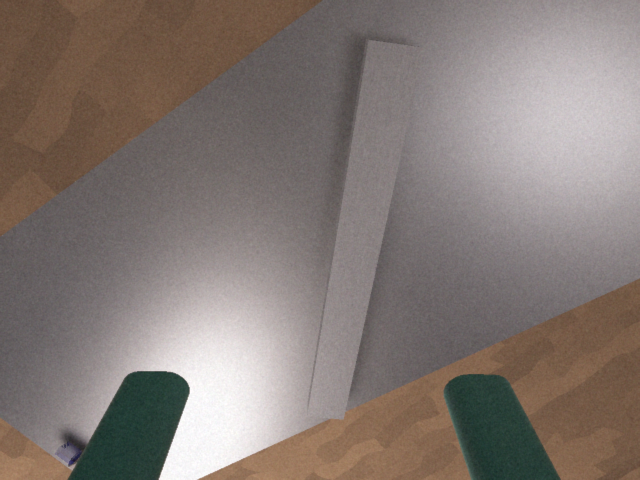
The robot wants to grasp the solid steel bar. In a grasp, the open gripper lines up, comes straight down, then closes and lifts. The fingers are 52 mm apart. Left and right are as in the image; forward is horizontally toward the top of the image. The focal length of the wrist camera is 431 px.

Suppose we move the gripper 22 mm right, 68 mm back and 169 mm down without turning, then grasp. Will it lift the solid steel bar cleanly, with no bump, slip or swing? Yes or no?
Yes

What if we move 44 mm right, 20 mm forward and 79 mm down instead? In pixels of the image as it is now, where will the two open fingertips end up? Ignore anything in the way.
(368, 173) and (516, 175)

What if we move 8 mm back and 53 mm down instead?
(238, 280) and (397, 282)

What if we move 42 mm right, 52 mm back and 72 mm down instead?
(357, 348) and (483, 349)

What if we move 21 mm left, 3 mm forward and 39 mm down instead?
(154, 274) and (335, 276)

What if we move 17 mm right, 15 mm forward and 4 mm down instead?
(271, 312) and (529, 315)

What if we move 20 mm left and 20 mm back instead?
(116, 449) and (344, 451)

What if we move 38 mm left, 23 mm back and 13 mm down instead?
(67, 413) and (269, 415)
